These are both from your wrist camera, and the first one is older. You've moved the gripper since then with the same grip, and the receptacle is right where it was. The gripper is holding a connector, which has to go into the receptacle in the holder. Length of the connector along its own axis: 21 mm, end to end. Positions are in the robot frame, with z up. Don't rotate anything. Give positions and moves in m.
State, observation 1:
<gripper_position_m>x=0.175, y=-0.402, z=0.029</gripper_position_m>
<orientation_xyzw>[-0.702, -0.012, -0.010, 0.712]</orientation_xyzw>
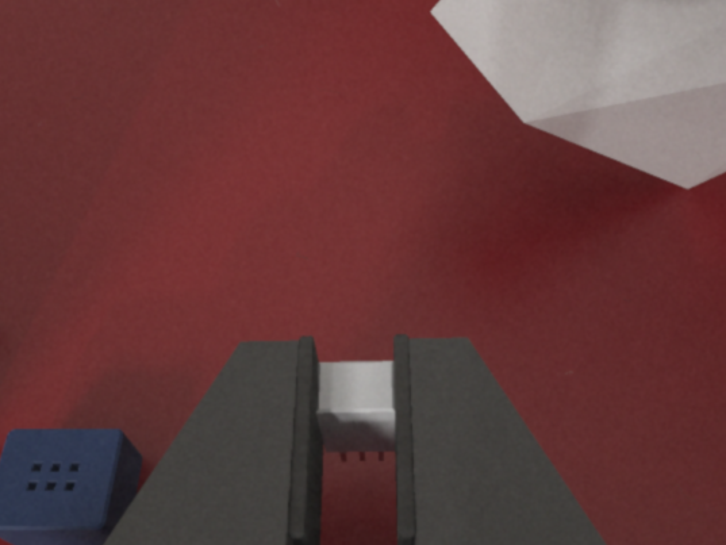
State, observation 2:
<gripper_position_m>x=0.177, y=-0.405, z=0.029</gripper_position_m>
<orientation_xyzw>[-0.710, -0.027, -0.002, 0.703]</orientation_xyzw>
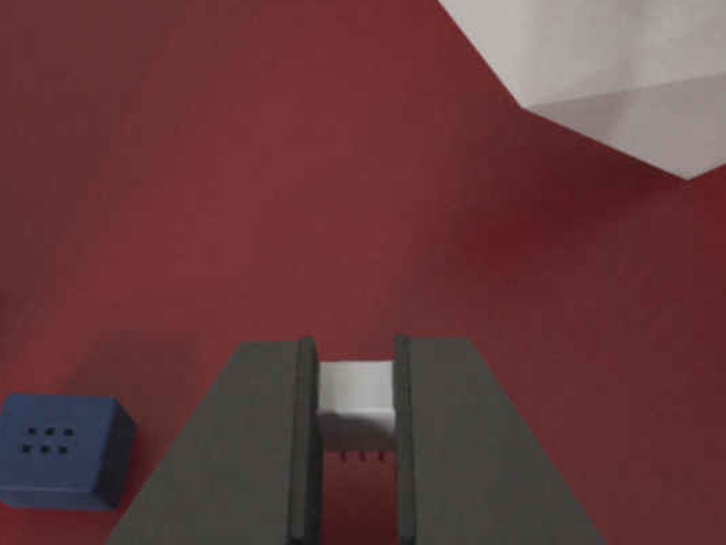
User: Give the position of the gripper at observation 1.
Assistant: x=0.175, y=-0.402, z=0.029
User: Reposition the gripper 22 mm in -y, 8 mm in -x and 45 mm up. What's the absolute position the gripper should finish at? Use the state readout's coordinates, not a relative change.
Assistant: x=0.169, y=-0.427, z=0.074
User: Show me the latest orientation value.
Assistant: [-0.710, -0.027, -0.002, 0.703]
